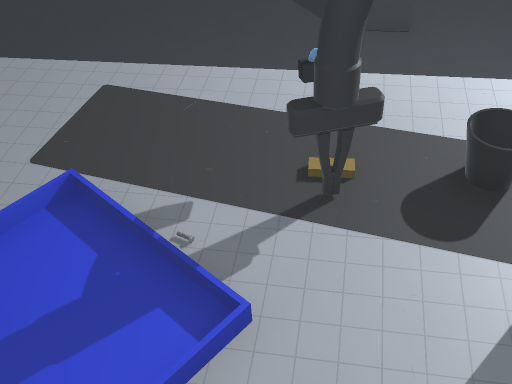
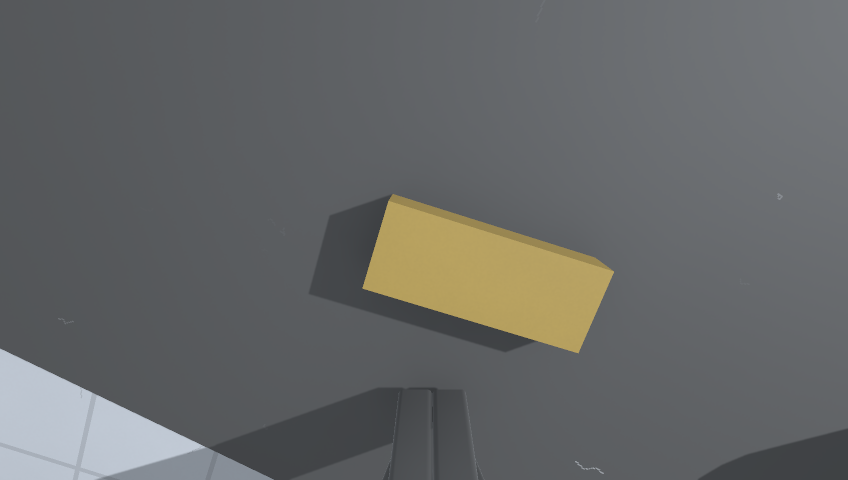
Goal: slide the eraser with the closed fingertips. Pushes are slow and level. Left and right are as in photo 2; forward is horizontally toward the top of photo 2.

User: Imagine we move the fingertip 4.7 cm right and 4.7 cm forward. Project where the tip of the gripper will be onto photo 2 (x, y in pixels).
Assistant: (607, 256)

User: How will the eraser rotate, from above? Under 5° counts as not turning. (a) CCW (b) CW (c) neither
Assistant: a
